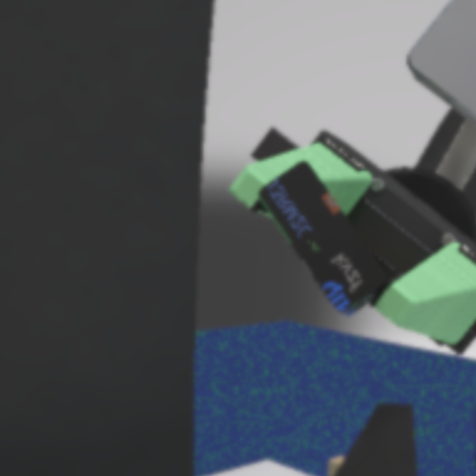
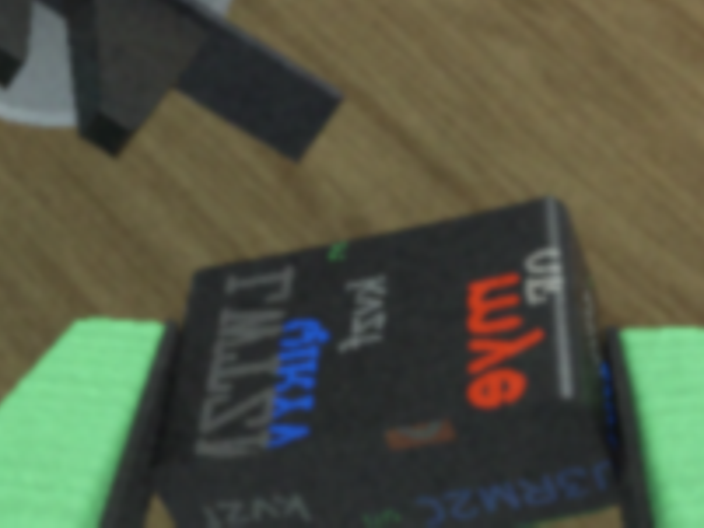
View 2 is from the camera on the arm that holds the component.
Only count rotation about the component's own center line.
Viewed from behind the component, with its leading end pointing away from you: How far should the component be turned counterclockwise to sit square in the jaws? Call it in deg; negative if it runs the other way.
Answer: -16.6

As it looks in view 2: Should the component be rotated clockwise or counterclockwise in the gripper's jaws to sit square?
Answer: clockwise
